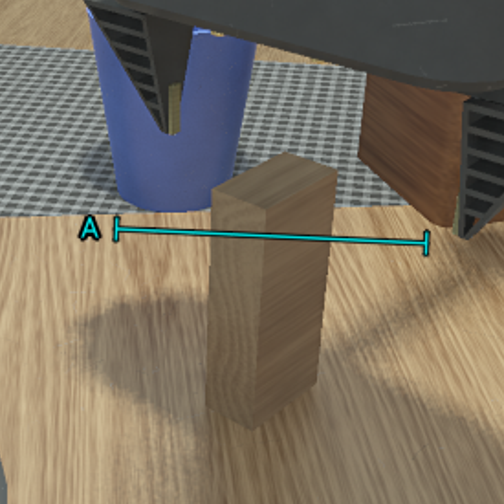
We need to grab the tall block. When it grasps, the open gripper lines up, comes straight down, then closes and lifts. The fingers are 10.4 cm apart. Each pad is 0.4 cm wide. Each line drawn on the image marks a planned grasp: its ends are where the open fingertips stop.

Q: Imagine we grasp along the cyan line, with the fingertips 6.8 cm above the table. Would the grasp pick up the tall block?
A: Yes.
